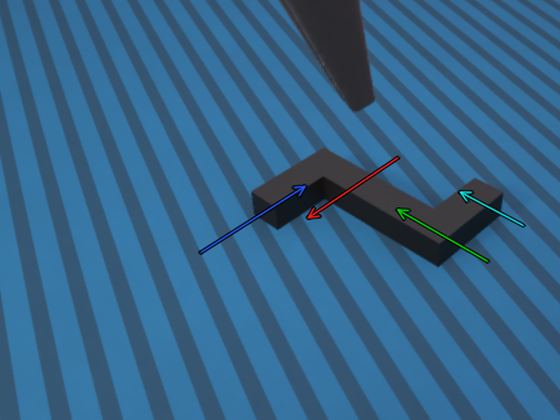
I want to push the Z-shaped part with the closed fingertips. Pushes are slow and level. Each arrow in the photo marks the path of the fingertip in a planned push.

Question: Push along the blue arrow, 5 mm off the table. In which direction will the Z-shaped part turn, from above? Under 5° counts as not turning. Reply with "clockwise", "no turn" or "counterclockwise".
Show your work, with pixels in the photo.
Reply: The push goes from (200, 252) to (304, 186).
In the photo, it goes mostly right.
The center of mass is at (377, 203). Projected to the push's height, it's at (377, 208).
The push's line passes above the center of mass.
Pushing right, above the center of mass, turns it clockwise.
Answer: clockwise
